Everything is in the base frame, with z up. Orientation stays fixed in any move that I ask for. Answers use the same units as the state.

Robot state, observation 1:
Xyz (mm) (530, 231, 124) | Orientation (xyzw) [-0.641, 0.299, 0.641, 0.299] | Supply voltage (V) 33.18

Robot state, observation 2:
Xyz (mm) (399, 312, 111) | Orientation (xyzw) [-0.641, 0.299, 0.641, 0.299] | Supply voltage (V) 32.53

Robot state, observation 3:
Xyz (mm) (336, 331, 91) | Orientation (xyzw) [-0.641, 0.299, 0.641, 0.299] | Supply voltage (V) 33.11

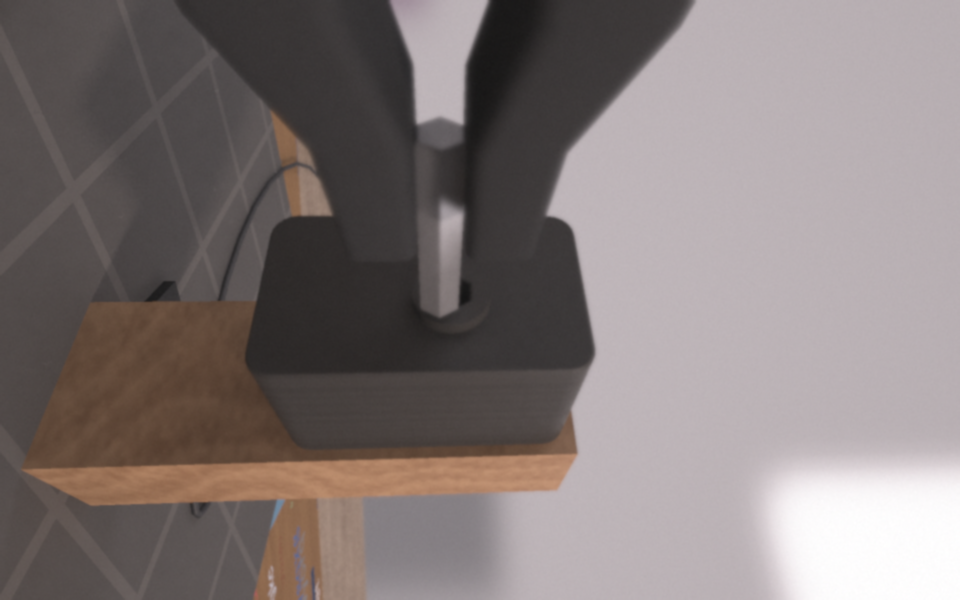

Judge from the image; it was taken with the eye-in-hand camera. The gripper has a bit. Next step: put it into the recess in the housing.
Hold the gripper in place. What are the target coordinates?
(336, 331, 91)

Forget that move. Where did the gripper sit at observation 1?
(530, 231, 124)

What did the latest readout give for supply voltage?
33.11 V
